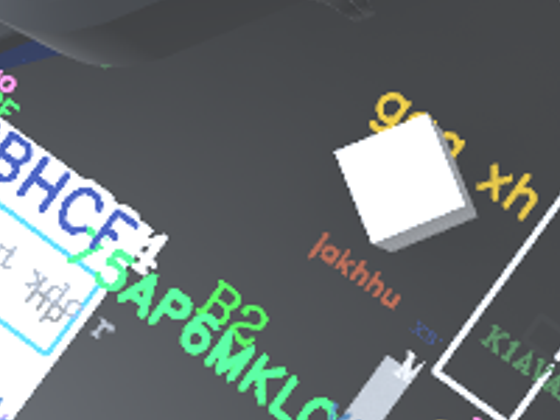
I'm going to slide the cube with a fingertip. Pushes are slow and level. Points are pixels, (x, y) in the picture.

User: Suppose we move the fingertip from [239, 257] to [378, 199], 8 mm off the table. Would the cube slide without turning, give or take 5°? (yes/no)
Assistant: yes
